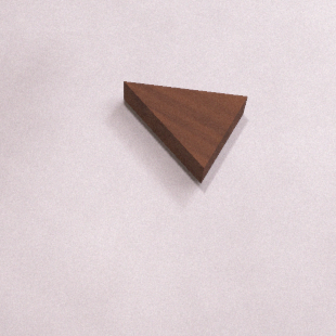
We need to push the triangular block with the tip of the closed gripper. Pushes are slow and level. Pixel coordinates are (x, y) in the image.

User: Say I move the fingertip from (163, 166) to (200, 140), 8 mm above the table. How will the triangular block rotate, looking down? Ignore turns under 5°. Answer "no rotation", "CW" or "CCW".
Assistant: CCW
